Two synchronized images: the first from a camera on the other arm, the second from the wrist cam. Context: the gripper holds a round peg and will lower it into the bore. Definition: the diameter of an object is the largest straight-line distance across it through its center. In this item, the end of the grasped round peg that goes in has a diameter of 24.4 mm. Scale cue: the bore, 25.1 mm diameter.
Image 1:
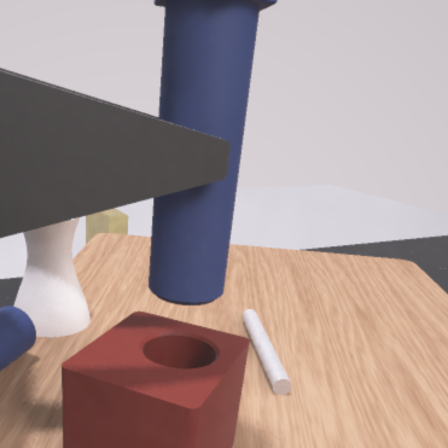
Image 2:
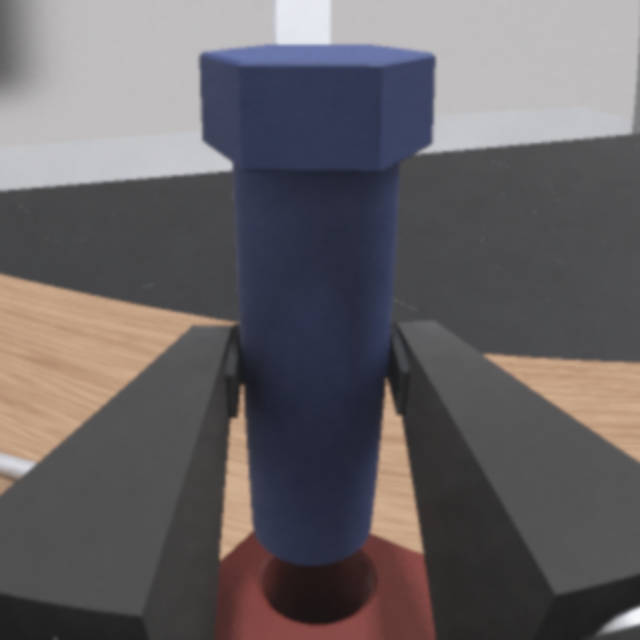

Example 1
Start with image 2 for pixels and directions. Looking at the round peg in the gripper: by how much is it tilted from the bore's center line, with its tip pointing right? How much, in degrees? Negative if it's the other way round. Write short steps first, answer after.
Tip at [311, 525]
50 mm back along its center line: [315, 326]
If it were straight, that would be at [315, 326]
The difference has a component of 0.0 px right
At about 6.2 px/mm, that's 0.0 / 6.2 = 0.0 mm
Its upper end leans asin(0.0 / 50) = 0° that way
Answer: 0
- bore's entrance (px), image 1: [179, 348]
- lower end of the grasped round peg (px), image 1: [185, 293]
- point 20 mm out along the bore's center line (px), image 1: [184, 293]
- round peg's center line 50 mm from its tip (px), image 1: [200, 129]
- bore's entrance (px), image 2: [317, 578]
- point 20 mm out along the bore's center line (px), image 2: [319, 525]
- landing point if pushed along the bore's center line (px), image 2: [310, 577]
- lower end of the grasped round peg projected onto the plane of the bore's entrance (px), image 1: [180, 346]
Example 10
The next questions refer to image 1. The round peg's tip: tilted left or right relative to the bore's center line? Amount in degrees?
0°
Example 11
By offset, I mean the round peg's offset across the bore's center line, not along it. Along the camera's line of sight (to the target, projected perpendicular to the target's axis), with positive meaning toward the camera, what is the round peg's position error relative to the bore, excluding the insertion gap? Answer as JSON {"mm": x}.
{"mm": -1.6}
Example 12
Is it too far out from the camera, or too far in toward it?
Too far out from the camera, 1.6 mm.
